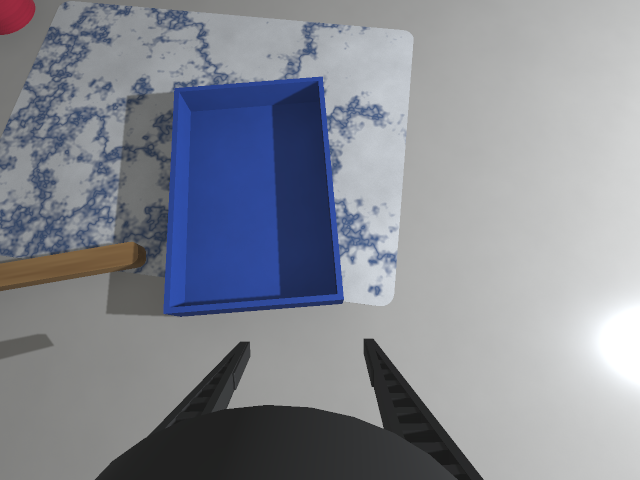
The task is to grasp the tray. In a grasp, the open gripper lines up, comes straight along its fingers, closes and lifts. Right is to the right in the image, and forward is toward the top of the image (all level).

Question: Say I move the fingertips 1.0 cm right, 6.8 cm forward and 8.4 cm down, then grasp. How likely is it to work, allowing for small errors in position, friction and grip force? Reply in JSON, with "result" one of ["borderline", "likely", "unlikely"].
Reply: {"result": "likely"}
